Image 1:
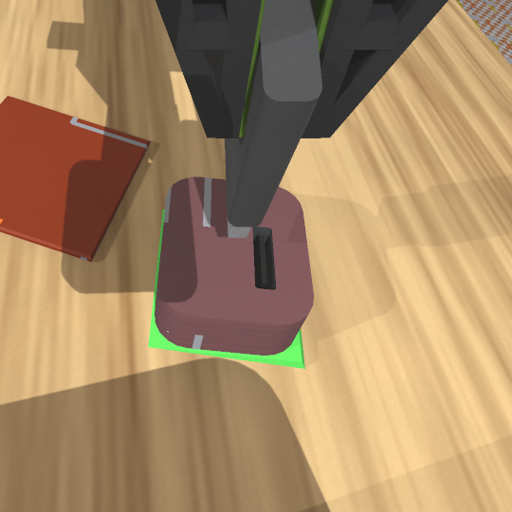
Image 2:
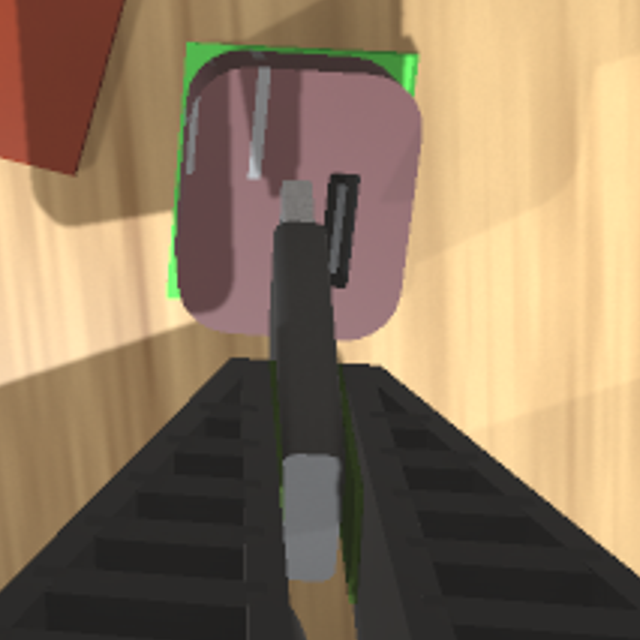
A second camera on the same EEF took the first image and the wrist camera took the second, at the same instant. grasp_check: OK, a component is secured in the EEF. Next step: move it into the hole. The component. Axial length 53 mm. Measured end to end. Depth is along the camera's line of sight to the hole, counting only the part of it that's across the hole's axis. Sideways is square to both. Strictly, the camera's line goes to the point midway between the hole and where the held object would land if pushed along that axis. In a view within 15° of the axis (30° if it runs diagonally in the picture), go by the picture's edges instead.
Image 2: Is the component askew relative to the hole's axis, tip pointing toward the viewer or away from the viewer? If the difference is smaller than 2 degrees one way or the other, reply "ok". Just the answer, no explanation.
Toward
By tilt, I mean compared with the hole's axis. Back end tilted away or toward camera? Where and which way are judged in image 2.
away
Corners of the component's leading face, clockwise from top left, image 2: x=282, y=179, x=312, y=179, x=305, y=276, x=276, y=275
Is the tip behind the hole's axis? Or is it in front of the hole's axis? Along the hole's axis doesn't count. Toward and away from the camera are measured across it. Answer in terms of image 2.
In front
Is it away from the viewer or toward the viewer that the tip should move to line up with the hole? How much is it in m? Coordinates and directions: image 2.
Away, 0.0084 m
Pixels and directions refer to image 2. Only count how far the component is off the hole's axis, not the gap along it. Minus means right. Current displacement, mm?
6.1 mm
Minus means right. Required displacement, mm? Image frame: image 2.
-6.1 mm
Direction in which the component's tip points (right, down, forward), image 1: [0.00, 0.28, 0.96]
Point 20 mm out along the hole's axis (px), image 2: x=361, y=276
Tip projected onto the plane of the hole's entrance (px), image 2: x=282, y=201
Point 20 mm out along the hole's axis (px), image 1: x=285, y=198
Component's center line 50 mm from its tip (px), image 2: x=307, y=501
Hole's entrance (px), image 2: x=338, y=231
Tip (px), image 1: x=236, y=199
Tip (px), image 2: x=293, y=229
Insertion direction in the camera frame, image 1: [-0.08, 0.59, 0.80]
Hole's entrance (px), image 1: x=263, y=256
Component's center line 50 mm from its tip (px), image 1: x=283, y=38
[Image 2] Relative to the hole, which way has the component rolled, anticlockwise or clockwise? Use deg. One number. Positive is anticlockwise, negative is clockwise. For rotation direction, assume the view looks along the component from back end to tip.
5
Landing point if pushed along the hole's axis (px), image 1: x=225, y=239
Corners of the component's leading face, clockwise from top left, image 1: x=225, y=162, x=243, y=162, x=247, y=238, x=227, y=238
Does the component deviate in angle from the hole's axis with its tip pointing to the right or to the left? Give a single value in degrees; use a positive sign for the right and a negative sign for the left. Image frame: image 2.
12
